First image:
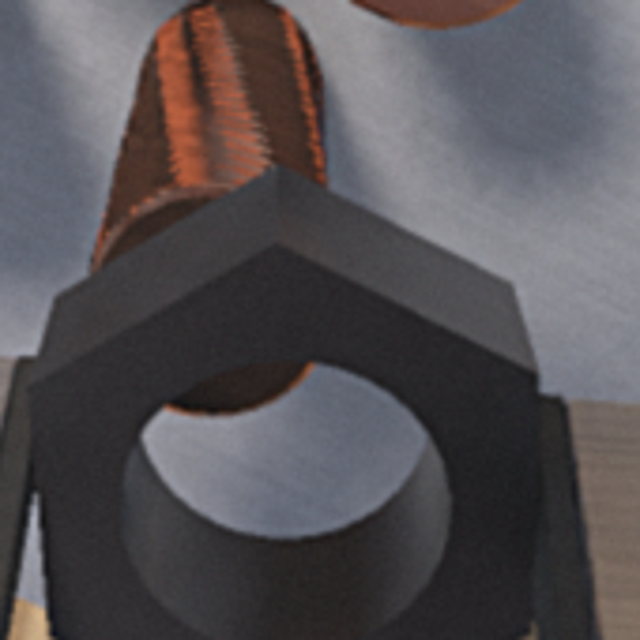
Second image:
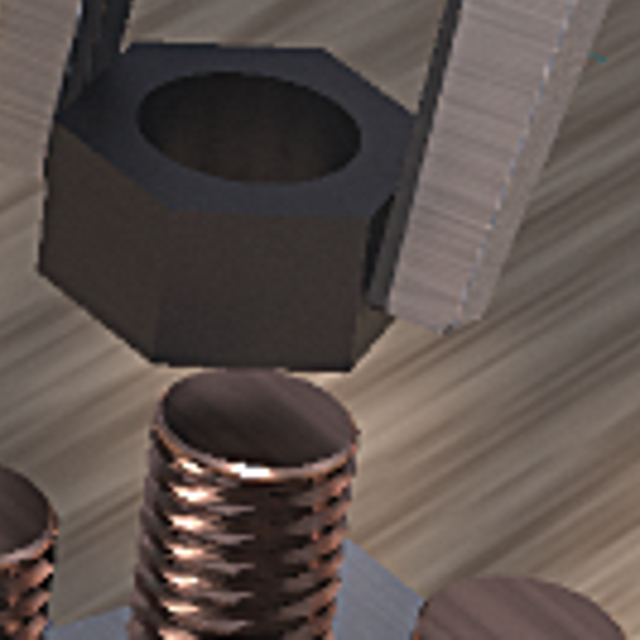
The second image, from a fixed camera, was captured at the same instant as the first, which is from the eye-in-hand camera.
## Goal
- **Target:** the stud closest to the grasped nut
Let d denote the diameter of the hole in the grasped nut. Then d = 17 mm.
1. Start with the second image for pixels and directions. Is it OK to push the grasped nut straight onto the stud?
No. Move the grasped nut 3.2 mm right and 4.3 mm towards the camera. Then push it straight on.
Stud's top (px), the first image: (209, 307)
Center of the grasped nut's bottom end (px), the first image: (283, 407)
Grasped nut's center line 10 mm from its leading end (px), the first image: (283, 482)
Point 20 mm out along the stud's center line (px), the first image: (196, 442)
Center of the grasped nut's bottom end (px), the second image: (229, 282)
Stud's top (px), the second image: (256, 417)
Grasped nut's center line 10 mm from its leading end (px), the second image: (243, 168)
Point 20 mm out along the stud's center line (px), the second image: (285, 189)
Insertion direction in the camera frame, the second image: [-0.07, 0.92, 0.40]
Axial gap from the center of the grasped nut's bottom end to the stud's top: 8.9 mm
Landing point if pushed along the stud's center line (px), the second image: (217, 382)
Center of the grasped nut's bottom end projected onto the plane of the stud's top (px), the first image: (283, 350)
